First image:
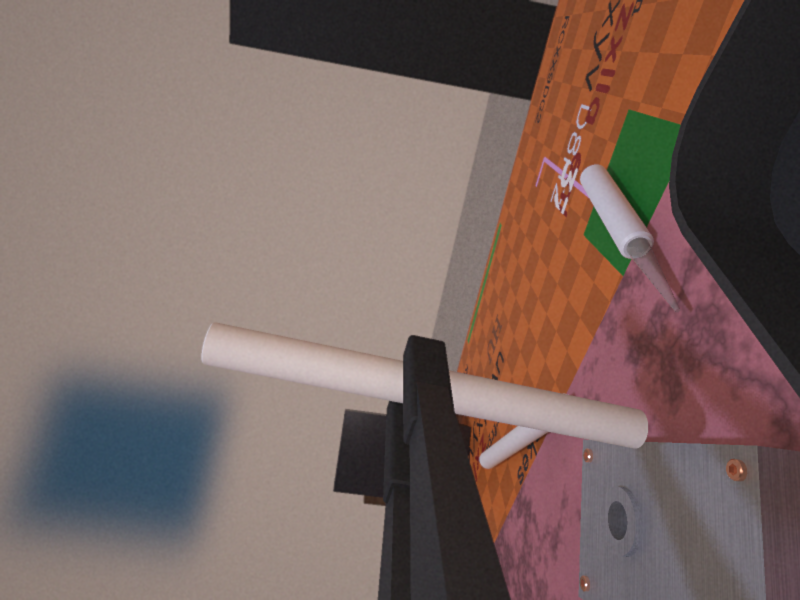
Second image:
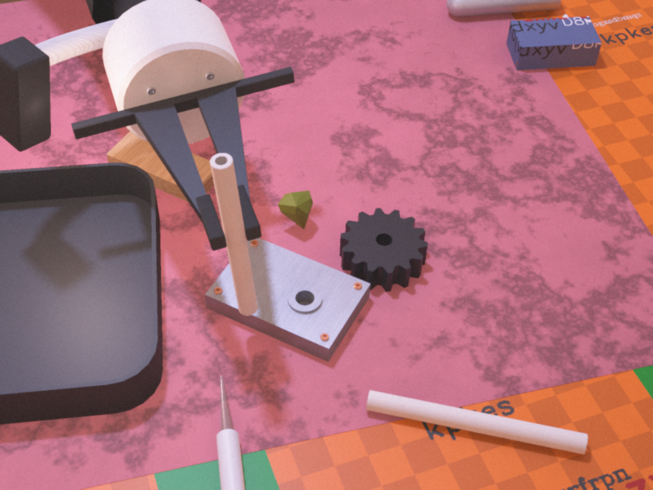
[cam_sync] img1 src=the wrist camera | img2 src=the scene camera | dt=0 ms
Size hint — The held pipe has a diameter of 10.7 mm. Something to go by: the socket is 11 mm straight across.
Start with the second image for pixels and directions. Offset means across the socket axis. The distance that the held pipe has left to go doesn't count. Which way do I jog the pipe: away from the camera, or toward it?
away
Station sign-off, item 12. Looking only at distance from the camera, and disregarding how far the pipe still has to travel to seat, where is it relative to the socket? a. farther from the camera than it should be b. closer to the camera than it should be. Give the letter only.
b
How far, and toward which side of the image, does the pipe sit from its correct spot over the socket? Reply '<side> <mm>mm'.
left 31.9mm
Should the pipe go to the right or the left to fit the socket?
It should go to the right.
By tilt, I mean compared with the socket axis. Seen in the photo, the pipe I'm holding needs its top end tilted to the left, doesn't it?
No
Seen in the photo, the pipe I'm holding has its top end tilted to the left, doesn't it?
Yes
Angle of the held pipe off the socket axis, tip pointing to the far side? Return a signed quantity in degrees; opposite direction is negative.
1
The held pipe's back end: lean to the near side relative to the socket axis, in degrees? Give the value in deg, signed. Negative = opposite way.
1
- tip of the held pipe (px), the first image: (635, 428)
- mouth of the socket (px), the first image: (617, 520)
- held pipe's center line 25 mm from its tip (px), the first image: (550, 411)
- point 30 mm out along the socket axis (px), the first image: (521, 509)
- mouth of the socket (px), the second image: (304, 297)
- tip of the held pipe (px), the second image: (248, 307)
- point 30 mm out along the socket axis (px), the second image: (305, 263)
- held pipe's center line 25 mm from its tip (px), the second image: (243, 280)
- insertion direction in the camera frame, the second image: [-0.02, 0.66, 0.75]
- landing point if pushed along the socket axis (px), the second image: (248, 315)
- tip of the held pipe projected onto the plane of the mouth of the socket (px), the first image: (660, 432)
